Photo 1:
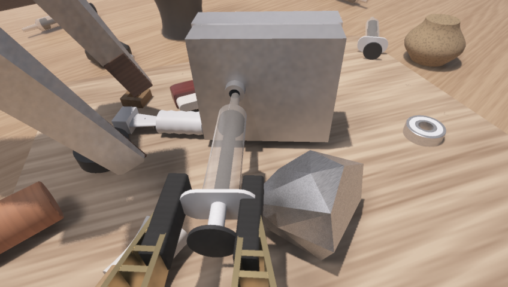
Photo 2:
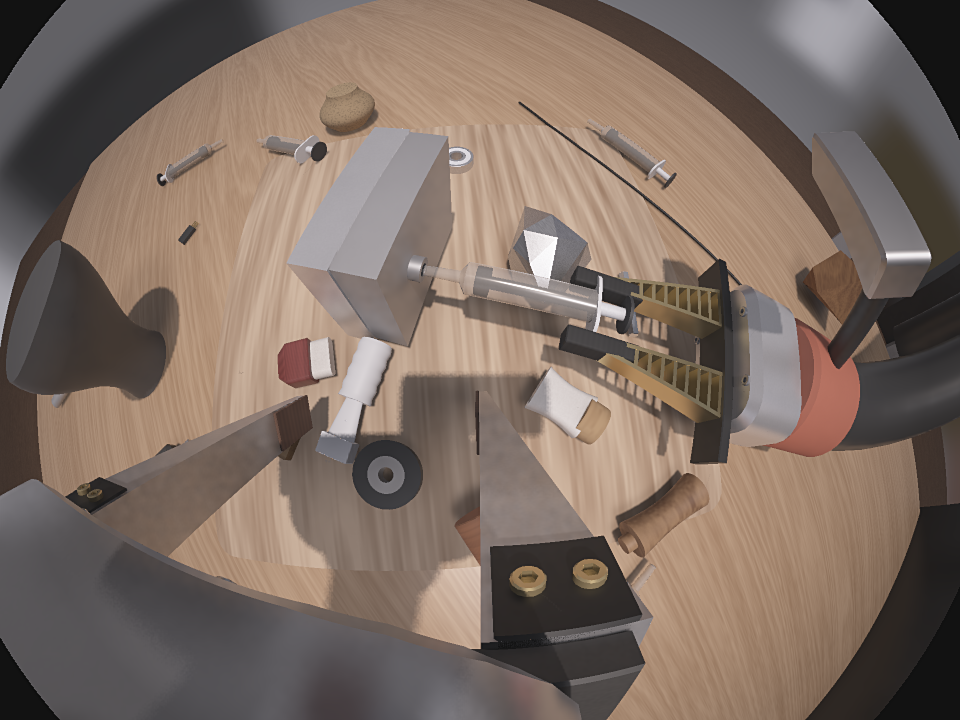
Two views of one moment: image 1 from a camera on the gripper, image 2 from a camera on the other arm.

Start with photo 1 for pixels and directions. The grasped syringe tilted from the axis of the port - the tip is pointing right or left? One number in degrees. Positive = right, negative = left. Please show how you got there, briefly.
Tip at (235,96)
50 mm back along its center line: (226,156)
If it were straight, that would be at (222,158)
The difference has a component of 3.5 px right
At about 2.29 px/mm, that's 3.5 / 2.29 = 1.5 mm
Its rear end leans asin(1.5 / 50) = 2° that way, so its tip points left
Answer: -2

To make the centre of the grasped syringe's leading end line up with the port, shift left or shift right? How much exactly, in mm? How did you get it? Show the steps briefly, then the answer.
Tip at (235,96), port at (234,94)
Gap along the axis ≈ 0.3 mm
Pushed straight in, it lands at (235,95)
Its miss has a component of 1.5 px right
Scale that way ≈ 1.77 px/mm
Offset = 1.5 / 1.77 = 0.8 mm
Answer: Left, 0.8 mm

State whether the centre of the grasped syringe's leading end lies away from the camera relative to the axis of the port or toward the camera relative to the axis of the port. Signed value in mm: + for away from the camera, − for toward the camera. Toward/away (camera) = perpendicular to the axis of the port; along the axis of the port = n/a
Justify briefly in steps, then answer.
Photo 1: tip at (235,96), port at (234,94)
Photo 2: tip at (424,270), port at (423,269)
Let g be the gap along the axis, d the offset away from photo 1's camera, and s the offset to the right in photo 1
s ≈ 0.8 mm
In photo 1 it looks 1.0 mm out along the axis: 0.55 g + 0.83 d = 1.0
In photo 2 it looks 0.6 mm out along the axis: 0.97 g + 0.18 d + 0.18 s = 0.6
Solving: g = 0.3 mm, d = 1.0 mm
Answer: +1.0
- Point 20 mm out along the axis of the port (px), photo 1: (229,115)
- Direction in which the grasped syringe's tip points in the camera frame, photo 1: [0.02, -0.65, 0.76]
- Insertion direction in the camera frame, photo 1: [0.06, -0.66, 0.74]
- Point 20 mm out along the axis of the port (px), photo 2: (467,280)
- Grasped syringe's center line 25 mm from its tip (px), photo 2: (480,280)
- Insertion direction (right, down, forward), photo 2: [-0.96, -0.26, 0.07]
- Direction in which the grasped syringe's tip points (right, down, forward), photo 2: [-0.97, -0.22, 0.08]
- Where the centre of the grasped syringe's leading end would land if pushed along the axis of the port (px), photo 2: (424,270)
